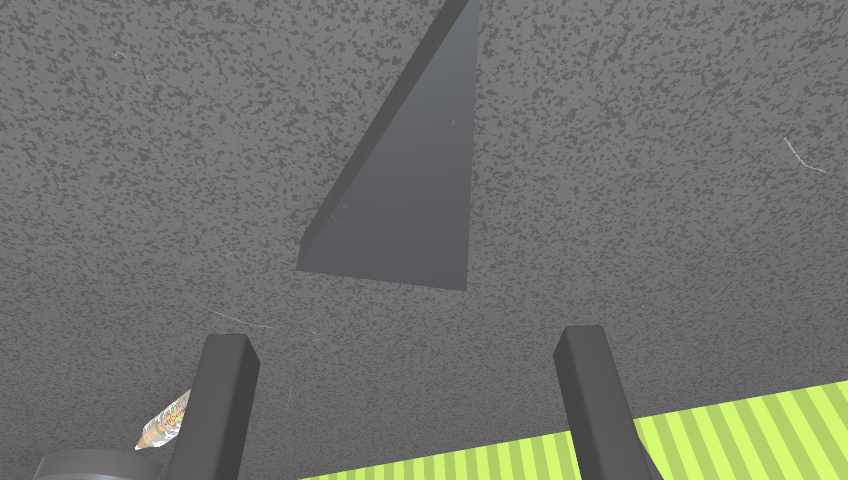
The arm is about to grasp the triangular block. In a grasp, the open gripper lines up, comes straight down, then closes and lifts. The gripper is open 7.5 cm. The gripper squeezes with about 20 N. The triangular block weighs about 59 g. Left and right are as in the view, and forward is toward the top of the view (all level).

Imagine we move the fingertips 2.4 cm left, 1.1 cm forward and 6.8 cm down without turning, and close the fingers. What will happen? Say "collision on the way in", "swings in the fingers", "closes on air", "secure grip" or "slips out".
collision on the way in

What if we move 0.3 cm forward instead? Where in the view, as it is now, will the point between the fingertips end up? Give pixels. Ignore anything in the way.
(407, 339)

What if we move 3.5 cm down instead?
(406, 238)

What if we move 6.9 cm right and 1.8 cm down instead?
(657, 278)

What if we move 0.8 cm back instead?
(408, 360)

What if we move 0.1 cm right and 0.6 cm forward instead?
(412, 334)

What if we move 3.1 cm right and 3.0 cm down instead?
(512, 249)

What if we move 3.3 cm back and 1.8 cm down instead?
(409, 348)

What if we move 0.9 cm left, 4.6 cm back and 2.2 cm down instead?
(382, 357)
